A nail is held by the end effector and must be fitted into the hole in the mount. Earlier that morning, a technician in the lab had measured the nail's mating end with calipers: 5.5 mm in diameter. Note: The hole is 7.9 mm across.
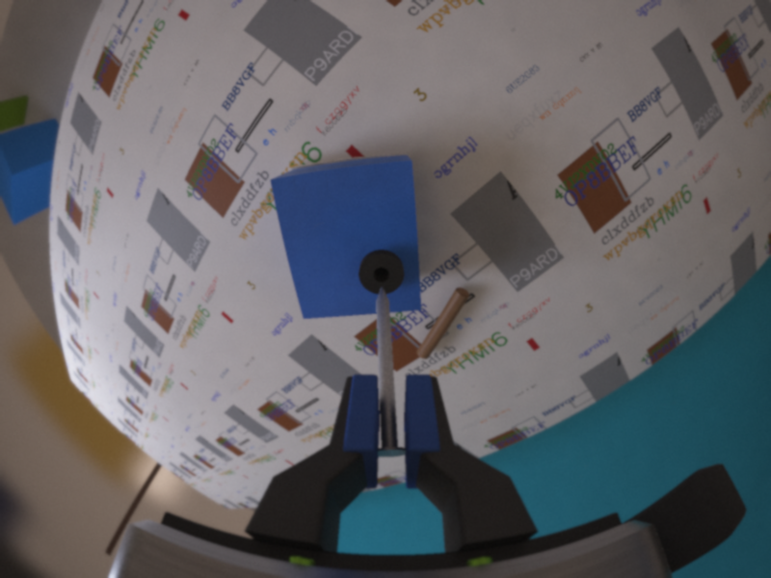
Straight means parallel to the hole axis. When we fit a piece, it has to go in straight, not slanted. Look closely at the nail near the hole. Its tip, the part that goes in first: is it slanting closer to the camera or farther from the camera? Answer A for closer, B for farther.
A
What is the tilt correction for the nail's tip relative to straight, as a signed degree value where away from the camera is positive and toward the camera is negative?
+19°
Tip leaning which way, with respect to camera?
Toward the camera.
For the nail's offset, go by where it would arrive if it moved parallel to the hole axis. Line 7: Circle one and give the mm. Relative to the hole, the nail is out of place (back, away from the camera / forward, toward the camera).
Back, away from the camera, 0.8 mm
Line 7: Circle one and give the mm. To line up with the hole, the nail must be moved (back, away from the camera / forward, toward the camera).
Forward, toward the camera, 0.8 mm
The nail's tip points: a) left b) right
a
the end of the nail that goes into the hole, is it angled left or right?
left
